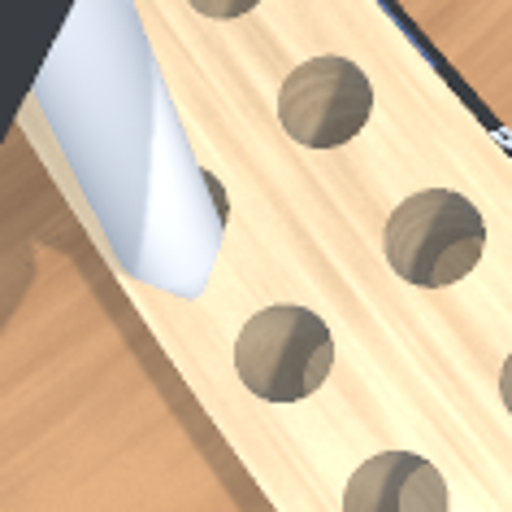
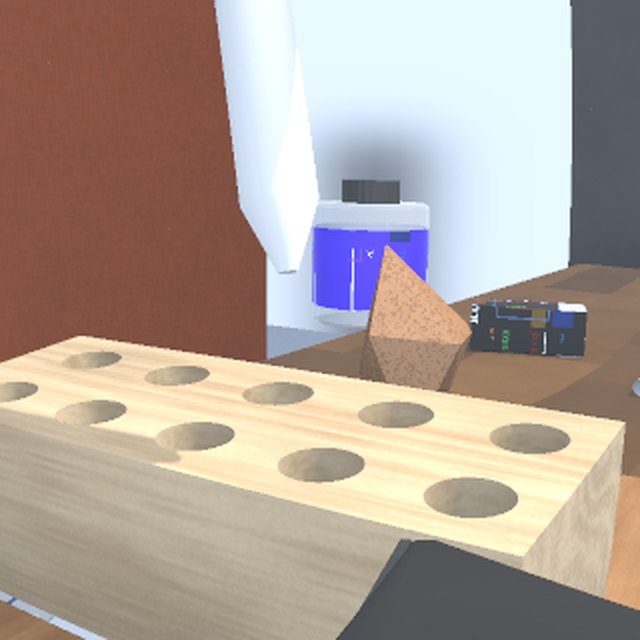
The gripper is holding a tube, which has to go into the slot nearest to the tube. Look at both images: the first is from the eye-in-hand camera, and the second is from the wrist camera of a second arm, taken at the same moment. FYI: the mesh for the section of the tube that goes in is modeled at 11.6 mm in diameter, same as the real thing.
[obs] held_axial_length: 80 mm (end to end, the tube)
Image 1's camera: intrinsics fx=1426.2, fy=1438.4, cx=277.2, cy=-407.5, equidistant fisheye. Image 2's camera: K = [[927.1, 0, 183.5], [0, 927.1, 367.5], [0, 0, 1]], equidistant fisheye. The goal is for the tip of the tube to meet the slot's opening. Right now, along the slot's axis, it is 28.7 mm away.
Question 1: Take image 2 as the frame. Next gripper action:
Swing the tube's tail end 4 degrees right and 21 degrees closer to the camera, pivoting on its tip. Shift the tube 3.8 mm right and 2.9 mm closer to the camera. Then guide it straight in.
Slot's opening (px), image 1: (283, 353)
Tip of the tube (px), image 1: (192, 288)
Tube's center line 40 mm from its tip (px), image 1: (90, 65)
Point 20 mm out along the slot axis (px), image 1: (236, 334)
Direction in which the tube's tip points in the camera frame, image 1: [0.19, 0.84, 0.51]
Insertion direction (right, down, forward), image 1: [0.27, 0.58, 0.77]
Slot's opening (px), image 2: (321, 464)
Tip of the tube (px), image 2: (288, 272)
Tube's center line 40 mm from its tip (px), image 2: (255, 20)
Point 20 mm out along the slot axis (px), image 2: (317, 335)
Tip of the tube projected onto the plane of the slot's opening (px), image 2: (295, 457)
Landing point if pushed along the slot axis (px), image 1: (264, 322)
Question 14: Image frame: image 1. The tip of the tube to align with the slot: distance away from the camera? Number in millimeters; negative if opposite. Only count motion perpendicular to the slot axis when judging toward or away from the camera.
-4.0
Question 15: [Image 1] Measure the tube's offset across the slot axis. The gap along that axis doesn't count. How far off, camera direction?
4.0 mm too far from the camera.
